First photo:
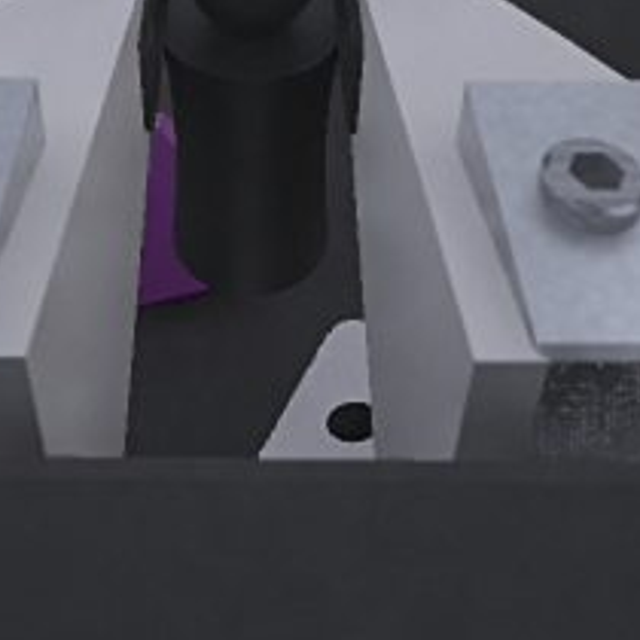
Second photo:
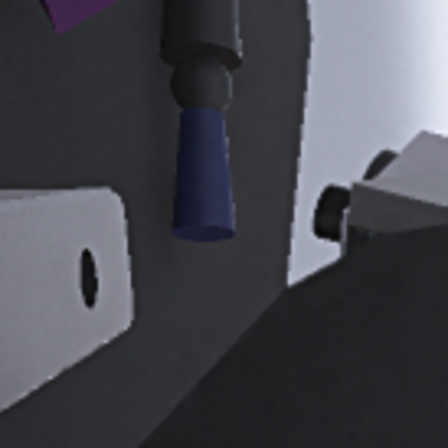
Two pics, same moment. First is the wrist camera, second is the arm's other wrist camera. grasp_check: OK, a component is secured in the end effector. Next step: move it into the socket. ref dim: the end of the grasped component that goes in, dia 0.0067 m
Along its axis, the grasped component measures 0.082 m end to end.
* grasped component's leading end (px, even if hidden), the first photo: (250, 260)
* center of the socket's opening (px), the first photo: (354, 421)
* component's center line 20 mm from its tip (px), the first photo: (250, 138)
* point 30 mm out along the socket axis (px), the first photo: (324, 207)
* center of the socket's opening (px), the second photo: (88, 278)
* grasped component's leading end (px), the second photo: (323, 210)
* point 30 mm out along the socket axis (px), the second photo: (367, 266)
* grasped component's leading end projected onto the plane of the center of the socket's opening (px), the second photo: (65, 216)
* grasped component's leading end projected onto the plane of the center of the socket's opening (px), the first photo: (279, 445)

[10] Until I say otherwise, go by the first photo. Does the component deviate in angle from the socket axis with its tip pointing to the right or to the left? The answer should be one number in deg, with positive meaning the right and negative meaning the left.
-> -7

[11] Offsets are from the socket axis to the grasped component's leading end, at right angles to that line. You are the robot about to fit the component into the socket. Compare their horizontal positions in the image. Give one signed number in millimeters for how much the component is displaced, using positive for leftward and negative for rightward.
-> +9.7 mm

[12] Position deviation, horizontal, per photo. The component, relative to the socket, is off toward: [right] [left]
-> Left

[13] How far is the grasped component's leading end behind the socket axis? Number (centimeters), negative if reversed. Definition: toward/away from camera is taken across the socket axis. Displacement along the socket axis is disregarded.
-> -0.21

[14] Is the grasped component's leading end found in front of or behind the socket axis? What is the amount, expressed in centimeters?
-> 0.21 cm in front

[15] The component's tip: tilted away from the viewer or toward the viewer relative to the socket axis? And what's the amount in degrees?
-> 21° away

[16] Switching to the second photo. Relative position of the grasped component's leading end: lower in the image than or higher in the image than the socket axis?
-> higher

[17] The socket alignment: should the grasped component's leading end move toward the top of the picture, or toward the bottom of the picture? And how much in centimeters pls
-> 0.71 cm down
